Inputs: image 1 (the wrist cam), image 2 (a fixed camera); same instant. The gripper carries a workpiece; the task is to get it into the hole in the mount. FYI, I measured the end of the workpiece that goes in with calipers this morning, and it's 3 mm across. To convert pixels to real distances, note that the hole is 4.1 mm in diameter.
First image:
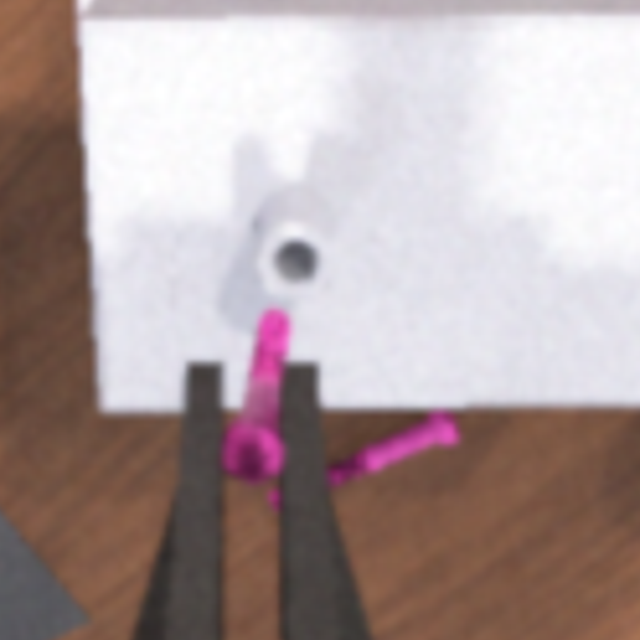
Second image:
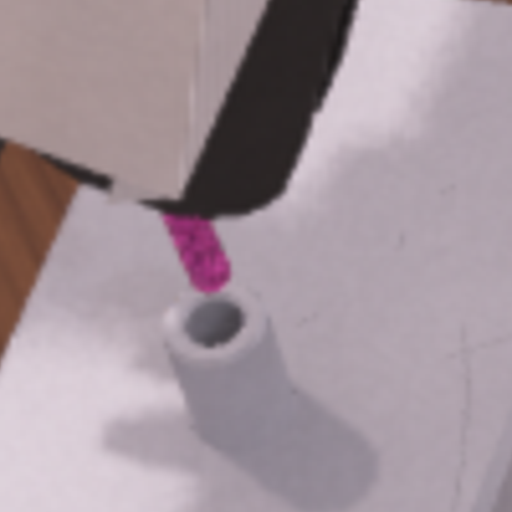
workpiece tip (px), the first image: (275, 323)
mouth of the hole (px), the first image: (296, 263)
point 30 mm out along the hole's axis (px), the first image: (305, 400)
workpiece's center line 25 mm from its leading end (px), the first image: (252, 450)
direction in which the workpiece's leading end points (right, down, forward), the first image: [0.08, -0.42, 0.90]
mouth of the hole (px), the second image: (213, 319)
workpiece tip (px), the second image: (211, 276)
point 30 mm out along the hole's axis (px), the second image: (119, 51)
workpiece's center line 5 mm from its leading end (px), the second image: (194, 236)
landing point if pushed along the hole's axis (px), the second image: (236, 348)
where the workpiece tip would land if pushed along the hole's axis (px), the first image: (274, 288)

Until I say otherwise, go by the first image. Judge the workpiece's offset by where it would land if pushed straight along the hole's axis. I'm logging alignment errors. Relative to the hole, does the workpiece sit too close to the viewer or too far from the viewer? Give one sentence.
It sits too far from the viewer.

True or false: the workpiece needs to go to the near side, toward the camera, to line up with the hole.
True

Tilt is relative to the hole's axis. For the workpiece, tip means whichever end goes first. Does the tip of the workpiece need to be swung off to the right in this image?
No.

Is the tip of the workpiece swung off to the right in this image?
Yes.

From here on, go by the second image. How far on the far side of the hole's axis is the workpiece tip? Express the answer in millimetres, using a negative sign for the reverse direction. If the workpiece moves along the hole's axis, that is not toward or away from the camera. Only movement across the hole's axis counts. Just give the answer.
-3.0
